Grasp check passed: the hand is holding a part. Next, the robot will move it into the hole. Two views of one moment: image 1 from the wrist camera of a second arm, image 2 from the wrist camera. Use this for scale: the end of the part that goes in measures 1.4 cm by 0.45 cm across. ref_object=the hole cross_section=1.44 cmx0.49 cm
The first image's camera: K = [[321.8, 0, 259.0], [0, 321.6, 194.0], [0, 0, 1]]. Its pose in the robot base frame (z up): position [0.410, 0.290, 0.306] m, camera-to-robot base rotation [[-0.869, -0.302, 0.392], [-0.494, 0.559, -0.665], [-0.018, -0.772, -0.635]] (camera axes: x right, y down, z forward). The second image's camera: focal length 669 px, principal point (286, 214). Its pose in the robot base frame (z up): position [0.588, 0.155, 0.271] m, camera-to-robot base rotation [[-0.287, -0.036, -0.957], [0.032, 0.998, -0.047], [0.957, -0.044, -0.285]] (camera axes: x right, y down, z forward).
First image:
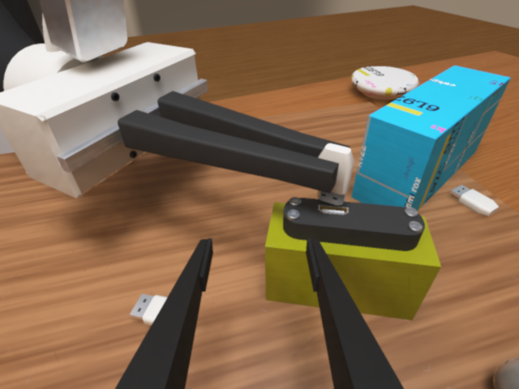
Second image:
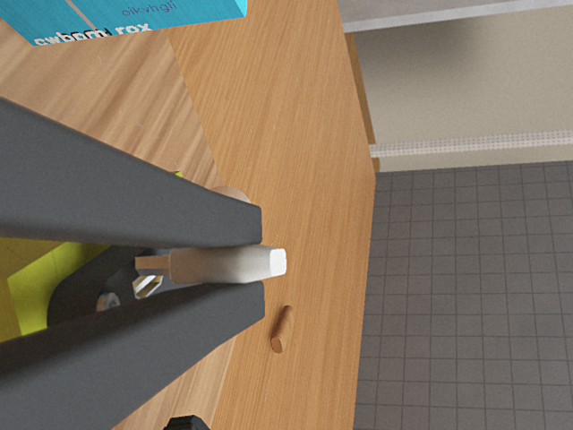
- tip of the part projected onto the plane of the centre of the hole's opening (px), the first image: (329, 203)
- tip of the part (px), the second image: (149, 265)
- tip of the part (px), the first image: (329, 200)
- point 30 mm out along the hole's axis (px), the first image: (341, 162)
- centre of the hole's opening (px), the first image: (333, 209)
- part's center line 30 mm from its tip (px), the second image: (269, 262)
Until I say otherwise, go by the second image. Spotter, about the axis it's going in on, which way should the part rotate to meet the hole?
Counterclockwise
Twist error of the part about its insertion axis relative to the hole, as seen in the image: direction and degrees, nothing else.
clockwise 19°
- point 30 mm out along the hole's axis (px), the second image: (266, 279)
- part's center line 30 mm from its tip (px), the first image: (337, 152)
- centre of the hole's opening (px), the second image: (149, 281)
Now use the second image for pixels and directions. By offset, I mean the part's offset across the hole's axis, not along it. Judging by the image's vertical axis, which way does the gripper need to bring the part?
Down
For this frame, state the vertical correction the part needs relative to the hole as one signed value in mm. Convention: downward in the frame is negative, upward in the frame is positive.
-4 mm
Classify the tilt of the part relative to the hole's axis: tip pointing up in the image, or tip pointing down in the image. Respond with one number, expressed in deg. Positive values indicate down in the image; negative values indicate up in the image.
0
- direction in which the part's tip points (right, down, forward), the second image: [-0.96, 0.04, 0.28]
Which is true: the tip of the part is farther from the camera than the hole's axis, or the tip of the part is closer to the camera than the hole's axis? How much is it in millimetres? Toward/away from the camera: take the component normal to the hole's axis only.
closer, 4 mm
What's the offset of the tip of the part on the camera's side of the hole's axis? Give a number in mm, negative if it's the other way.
4
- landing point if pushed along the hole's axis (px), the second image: (141, 265)
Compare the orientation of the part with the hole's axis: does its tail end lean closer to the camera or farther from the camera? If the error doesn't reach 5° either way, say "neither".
neither
